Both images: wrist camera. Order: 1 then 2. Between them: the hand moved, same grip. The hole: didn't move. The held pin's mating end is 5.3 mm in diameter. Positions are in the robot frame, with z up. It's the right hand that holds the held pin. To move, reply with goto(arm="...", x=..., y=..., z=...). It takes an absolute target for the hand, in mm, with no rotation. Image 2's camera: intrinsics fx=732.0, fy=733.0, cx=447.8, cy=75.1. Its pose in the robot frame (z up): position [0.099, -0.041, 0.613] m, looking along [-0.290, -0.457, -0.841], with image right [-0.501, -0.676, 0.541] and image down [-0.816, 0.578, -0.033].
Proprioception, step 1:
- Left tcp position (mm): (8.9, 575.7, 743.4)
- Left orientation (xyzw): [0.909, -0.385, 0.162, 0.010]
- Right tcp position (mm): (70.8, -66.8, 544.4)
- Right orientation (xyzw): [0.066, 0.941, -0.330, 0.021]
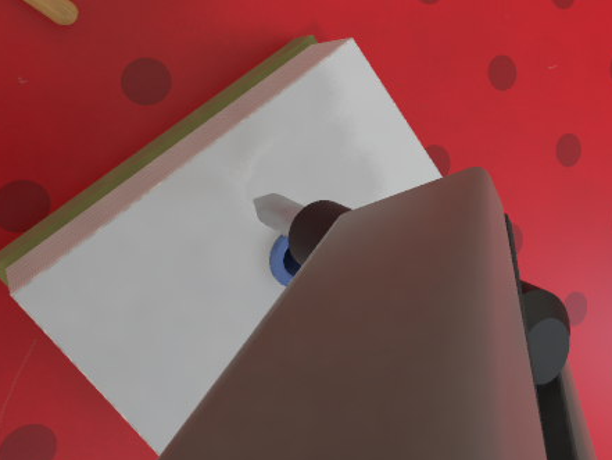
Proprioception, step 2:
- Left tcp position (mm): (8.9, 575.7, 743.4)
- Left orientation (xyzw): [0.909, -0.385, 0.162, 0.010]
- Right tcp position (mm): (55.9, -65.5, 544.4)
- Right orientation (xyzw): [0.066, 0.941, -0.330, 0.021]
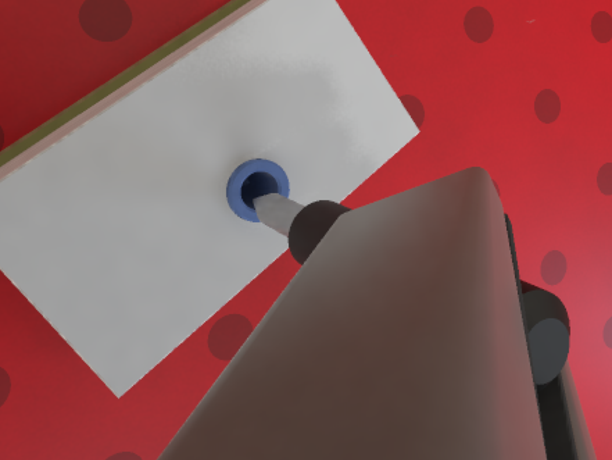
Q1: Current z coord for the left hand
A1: 743.4
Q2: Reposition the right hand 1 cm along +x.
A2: goto(arm="right", x=65.9, y=-65.5, z=544.4)
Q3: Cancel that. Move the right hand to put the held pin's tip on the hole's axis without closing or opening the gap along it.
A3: goto(arm="right", x=56.2, y=-67.5, z=544.4)
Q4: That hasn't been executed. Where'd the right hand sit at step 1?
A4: (70.8, -66.8, 544.4)
